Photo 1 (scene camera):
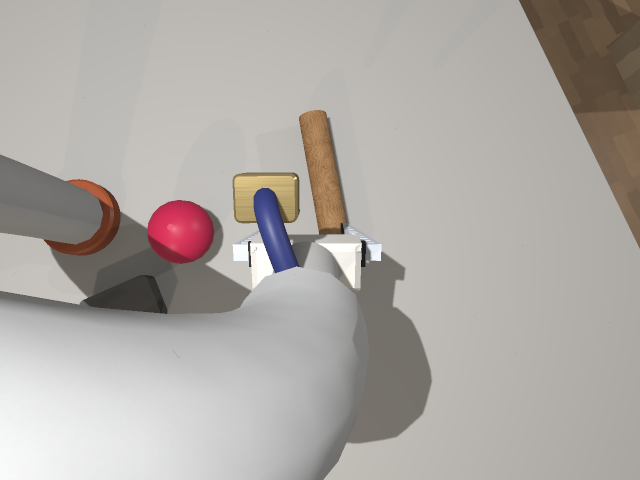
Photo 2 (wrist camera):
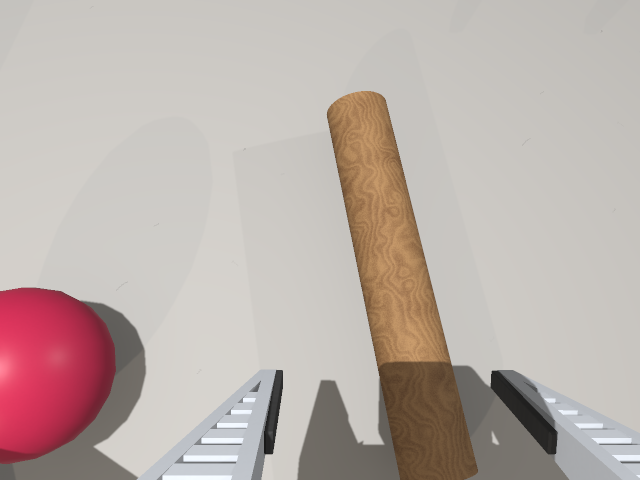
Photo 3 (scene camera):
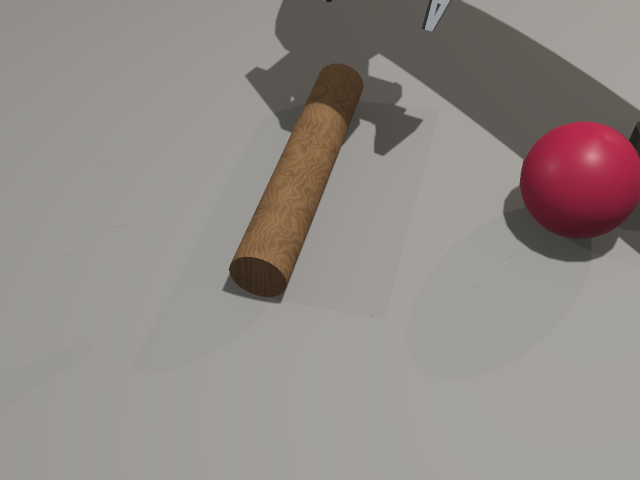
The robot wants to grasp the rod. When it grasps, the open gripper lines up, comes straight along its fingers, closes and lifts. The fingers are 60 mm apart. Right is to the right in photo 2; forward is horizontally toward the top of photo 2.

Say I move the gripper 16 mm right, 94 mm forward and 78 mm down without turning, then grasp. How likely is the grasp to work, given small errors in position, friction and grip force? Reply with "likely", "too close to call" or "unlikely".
too close to call

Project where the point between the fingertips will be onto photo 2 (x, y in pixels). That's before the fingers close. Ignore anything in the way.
(386, 190)

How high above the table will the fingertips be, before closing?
27 mm

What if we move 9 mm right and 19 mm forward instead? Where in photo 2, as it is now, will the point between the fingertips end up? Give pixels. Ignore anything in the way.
(415, 312)

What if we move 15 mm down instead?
(379, 379)

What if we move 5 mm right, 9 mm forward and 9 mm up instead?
(408, 343)
